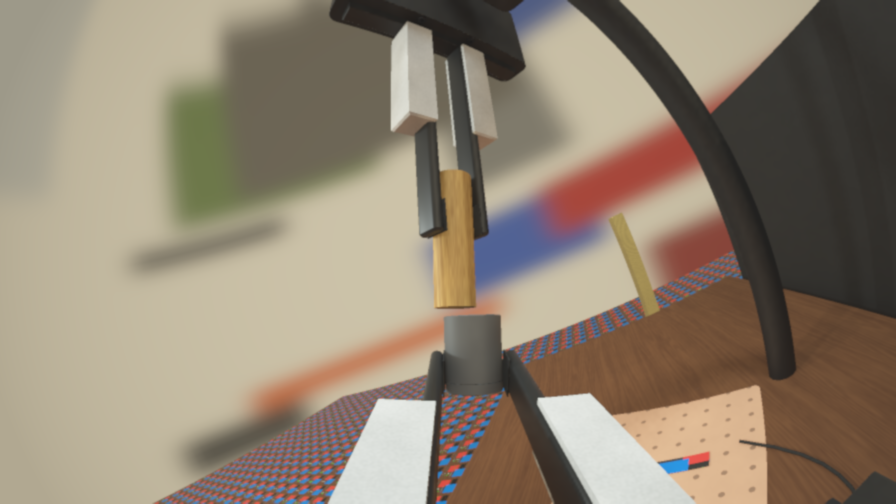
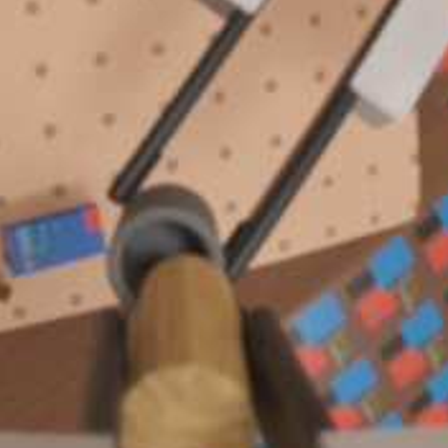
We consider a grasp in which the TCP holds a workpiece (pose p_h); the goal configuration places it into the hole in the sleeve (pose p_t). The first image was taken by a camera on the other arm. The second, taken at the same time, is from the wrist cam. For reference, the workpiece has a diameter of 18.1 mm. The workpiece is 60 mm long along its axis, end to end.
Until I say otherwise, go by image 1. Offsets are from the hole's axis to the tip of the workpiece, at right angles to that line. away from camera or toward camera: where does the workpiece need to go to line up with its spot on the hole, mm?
toward camera, 2.0 mm
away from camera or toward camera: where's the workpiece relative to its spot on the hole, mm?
away from camera, 2.0 mm
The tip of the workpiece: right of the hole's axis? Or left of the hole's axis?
left
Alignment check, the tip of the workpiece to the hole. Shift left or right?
right
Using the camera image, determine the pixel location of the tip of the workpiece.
(455, 307)
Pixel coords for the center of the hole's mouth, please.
(472, 316)
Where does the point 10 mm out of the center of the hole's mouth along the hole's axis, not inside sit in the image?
(471, 292)
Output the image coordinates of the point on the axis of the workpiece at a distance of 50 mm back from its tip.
(452, 198)
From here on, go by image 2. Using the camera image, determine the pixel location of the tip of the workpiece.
(186, 299)
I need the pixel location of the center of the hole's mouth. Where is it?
(164, 266)
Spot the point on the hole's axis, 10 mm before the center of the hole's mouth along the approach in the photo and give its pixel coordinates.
(163, 278)
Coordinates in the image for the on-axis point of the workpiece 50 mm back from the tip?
(186, 397)
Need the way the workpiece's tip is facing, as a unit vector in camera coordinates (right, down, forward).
[0.07, -0.02, 1.00]
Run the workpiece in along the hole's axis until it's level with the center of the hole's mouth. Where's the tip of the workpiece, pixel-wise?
(186, 294)
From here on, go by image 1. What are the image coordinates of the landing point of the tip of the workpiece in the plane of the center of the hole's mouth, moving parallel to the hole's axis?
(455, 316)
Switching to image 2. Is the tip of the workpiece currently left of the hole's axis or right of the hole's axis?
right
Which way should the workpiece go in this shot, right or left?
It should go left.
